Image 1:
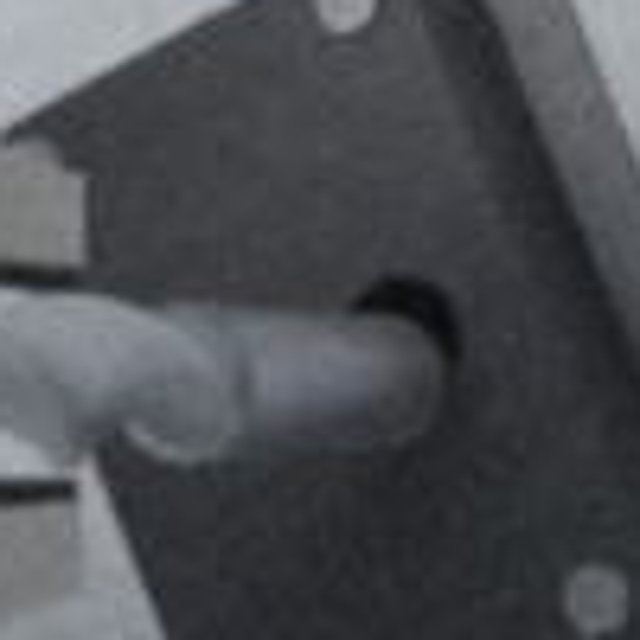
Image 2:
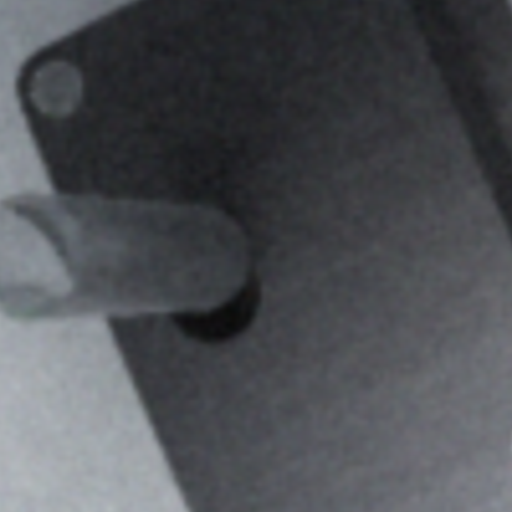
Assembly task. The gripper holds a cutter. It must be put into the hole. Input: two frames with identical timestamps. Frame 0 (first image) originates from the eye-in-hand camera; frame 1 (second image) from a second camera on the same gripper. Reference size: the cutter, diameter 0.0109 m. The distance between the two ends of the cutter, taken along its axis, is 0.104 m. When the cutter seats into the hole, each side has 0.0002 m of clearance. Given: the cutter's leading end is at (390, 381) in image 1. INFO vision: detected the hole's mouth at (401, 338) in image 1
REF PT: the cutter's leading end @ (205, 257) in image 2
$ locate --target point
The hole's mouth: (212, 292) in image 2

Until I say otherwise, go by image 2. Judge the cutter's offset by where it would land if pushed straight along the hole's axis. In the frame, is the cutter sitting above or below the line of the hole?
Above
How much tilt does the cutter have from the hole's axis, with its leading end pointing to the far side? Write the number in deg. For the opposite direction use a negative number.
-1
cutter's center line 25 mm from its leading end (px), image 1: (288, 382)
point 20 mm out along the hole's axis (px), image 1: (318, 334)
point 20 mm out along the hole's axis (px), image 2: (149, 296)
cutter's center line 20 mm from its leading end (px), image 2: (136, 257)
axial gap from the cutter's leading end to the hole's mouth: 2.7 mm
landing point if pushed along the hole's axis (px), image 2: (213, 257)
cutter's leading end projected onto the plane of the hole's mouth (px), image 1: (400, 381)
